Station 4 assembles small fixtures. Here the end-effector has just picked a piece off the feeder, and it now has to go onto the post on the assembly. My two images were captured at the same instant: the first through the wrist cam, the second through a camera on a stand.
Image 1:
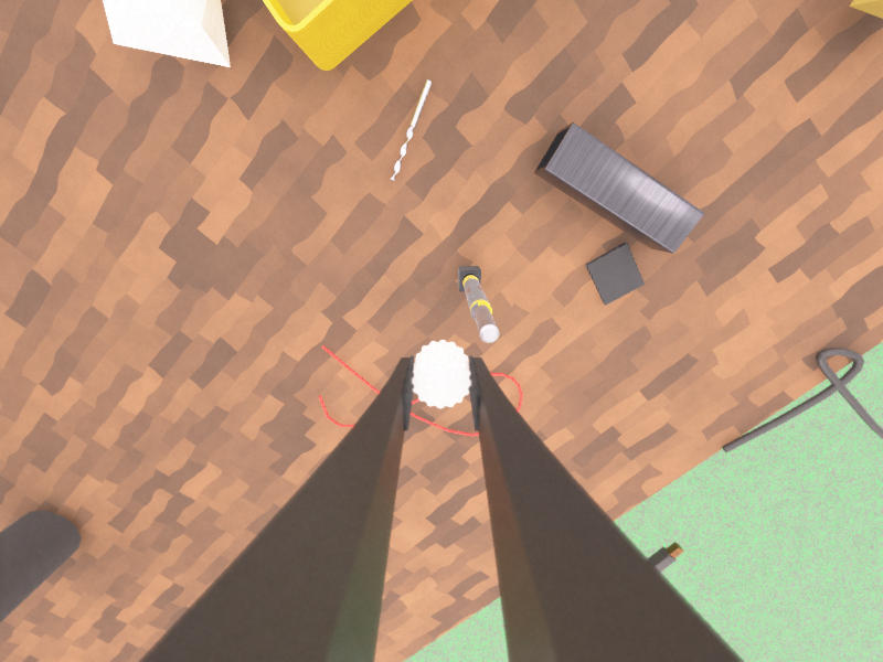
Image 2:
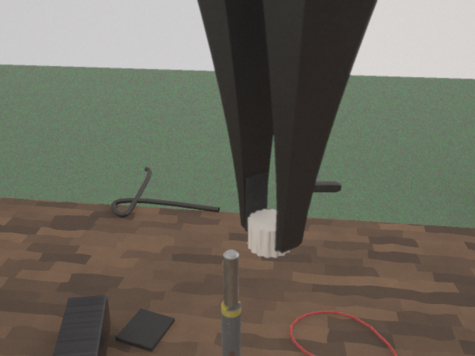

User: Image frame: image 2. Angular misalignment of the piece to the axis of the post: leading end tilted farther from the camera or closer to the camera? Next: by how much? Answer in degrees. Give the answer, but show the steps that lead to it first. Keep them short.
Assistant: Leading end at (269,245)
10 mm back along its center line: (270,227)
If it were straight, that would be at (270,227)
The difference has a component of 0.1 px closer to the camera
At about 1.08 px/mm, that's 0.1 / 1.08 = 0.1 mm
Its rear end leans asin(0.1 / 10) = 1° that way, so its leading end points farther from the camera
Final answer: Farther, 1 degree
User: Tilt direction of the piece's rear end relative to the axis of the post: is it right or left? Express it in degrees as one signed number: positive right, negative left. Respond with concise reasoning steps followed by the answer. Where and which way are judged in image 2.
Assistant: Leading end at (269,245)
10 mm back along its center line: (270,227)
If it were straight, that would be at (270,227)
The difference has a component of 0.1 px left
At about 2.1 px/mm, that's 0.1 / 2.1 = 0.0 mm
Its rear end leans asin(0.0 / 10) = 0° that way
Final answer: 0
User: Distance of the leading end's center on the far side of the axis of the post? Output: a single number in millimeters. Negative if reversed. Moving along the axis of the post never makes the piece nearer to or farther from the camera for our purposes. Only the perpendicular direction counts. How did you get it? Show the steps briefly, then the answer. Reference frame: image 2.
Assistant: Image 2: leading end at (269,245), post at (231,252)
Image 1: leading end at (441,365), post at (489,334)
Let g be the gap along the axis, d the offset away from image 2's camera, and s the offset to the right in image 2
s ≈ 19.2 mm
In image 2 it looks 3.5 mm out along the axis: 0.83 g + 0.55 d - 0.02 s = 3.5
In image 1 it looks 4.9 mm out along the axis: 0.36 g + 0.81 d + 0.46 s = 4.9
Solving: g = 11.2 mm, d = -9.8 mm
Final answer: -9.8
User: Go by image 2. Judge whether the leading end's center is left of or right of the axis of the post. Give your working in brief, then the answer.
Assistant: Leading end at (269,245), post at (231,252)
Gap along the axis ≈ 11.4 mm
Pushed straight on, it lands at (268,264)
Its miss has a component of 38.0 px right
Scale that way ≈ 1.98 px/mm
Offset = 38.0 / 1.98 = 19.2 mm
Final answer: Right
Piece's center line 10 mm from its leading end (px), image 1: (441,376)
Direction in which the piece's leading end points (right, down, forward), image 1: [0.01, -0.32, 0.95]
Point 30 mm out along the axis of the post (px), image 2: (230,201)
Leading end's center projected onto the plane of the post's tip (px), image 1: (441,353)
